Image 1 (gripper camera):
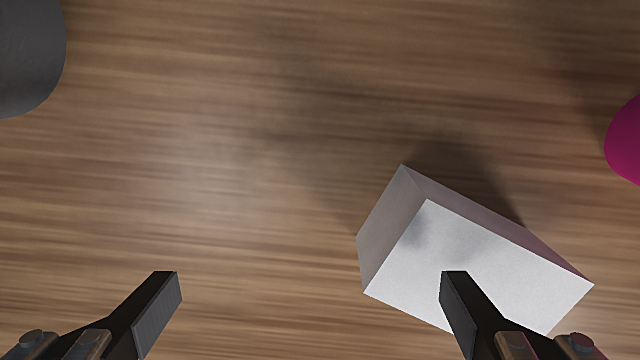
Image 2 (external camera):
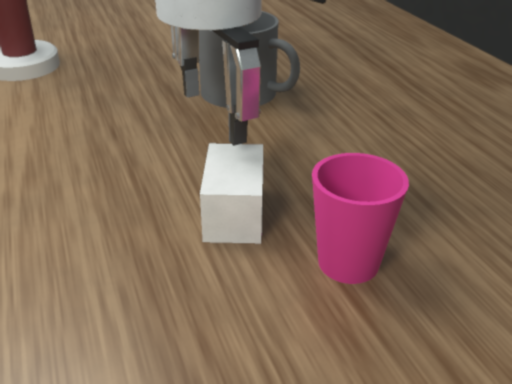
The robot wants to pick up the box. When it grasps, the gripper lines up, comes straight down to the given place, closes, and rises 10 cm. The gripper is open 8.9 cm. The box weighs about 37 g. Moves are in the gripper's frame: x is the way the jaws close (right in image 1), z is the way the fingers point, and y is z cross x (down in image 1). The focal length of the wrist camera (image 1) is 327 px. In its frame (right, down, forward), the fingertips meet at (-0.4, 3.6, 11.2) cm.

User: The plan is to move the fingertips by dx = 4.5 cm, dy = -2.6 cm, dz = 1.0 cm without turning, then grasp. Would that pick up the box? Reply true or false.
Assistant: false

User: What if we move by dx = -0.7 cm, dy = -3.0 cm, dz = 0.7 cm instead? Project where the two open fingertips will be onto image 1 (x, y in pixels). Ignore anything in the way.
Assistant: (153, 199) and (419, 196)

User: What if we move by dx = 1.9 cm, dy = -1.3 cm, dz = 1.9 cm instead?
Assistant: (244, 226) and (478, 225)
